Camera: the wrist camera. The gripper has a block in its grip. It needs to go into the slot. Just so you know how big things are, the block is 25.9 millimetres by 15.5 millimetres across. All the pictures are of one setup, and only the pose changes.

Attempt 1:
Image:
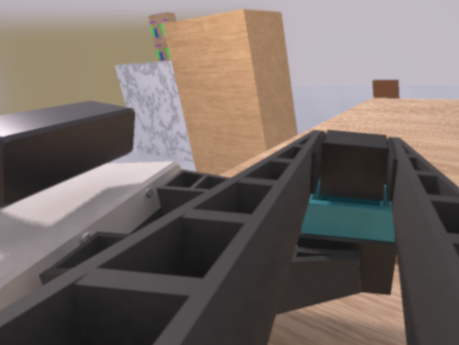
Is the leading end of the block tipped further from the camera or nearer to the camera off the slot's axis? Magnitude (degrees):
0 deg
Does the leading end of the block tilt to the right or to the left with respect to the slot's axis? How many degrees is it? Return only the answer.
0 deg
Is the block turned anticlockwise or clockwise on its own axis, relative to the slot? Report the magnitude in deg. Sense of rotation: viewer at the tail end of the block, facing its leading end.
0 deg
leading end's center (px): (351, 188)
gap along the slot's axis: 0 mm

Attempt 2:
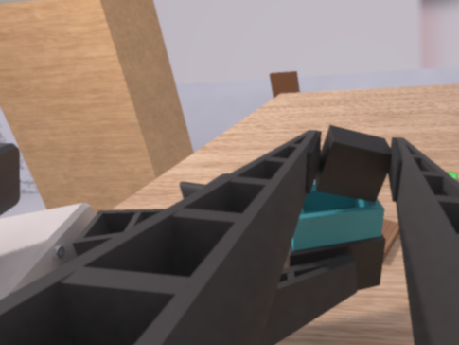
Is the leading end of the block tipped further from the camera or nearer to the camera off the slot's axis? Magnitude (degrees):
further, 4 deg
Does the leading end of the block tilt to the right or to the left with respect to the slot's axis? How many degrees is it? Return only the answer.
left, 14 deg
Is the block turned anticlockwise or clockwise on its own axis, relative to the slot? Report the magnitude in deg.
clockwise, 8 deg
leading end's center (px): (343, 185)
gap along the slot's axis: 4 mm

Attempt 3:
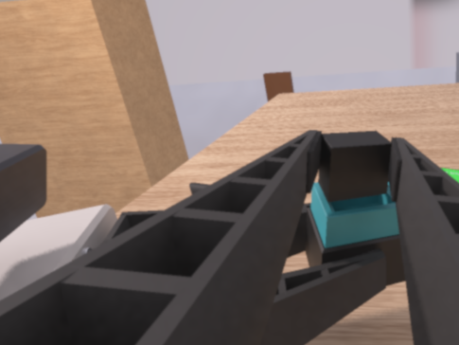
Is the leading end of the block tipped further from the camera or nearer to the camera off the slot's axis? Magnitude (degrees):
0 deg
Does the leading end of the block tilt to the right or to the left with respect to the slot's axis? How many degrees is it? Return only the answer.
0 deg
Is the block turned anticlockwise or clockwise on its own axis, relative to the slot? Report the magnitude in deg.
anticlockwise, 1 deg
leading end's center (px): (351, 188)
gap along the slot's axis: 3 mm

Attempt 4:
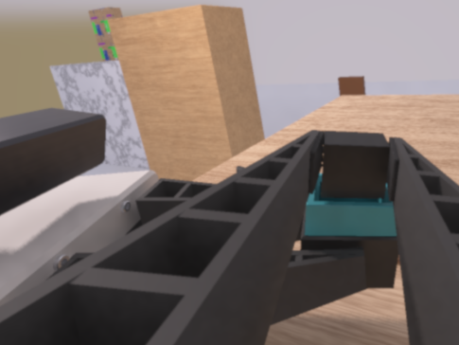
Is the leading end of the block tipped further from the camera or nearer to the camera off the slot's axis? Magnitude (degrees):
0 deg
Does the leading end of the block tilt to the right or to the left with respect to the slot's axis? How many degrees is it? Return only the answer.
0 deg
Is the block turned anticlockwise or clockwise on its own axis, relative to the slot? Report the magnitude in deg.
0 deg
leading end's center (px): (351, 188)
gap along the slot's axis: 0 mm

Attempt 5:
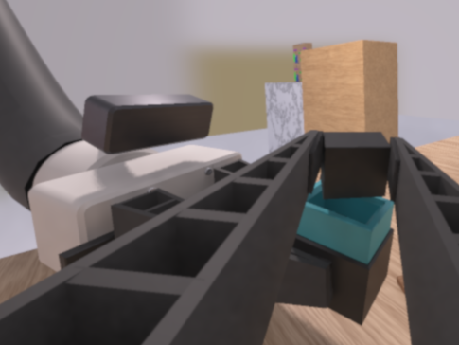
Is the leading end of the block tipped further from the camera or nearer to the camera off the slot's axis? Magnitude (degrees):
further, 7 deg
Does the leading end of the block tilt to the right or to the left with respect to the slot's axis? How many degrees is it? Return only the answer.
right, 2 deg
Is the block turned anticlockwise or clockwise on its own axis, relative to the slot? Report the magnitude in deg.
anticlockwise, 36 deg
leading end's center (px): (351, 187)
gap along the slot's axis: 4 mm

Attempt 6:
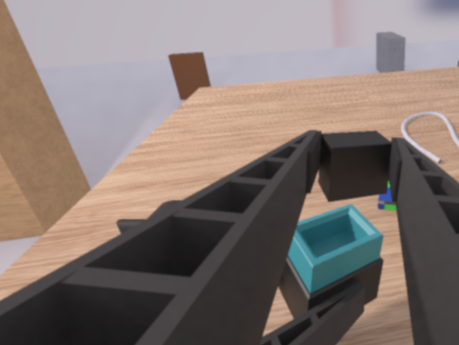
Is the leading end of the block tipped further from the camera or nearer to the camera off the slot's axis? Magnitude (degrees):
nearer, 3 deg
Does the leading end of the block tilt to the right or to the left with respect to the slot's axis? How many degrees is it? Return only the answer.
right, 2 deg
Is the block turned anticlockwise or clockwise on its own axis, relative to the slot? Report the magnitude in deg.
clockwise, 14 deg
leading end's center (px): (351, 188)
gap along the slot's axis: 24 mm

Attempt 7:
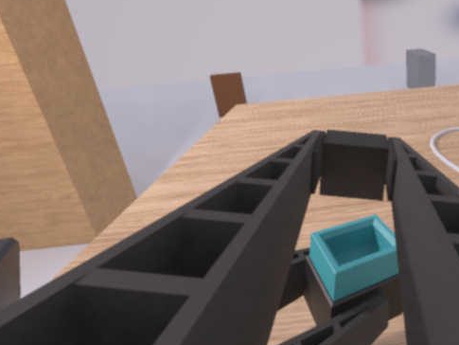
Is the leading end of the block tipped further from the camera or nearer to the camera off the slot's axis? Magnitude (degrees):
0 deg
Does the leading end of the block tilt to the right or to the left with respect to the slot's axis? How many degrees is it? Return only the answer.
0 deg
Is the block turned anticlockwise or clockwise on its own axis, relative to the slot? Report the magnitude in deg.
clockwise, 32 deg
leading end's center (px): (351, 188)
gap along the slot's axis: 27 mm

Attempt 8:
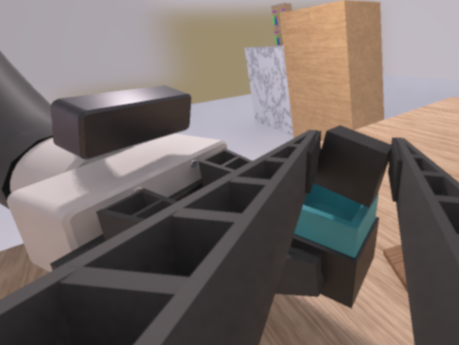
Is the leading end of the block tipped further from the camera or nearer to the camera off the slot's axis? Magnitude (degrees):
nearer, 8 deg
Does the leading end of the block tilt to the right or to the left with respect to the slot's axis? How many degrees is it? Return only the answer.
left, 12 deg
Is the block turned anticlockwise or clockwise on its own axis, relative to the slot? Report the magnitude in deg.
anticlockwise, 3 deg
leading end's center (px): (345, 188)
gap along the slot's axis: 6 mm
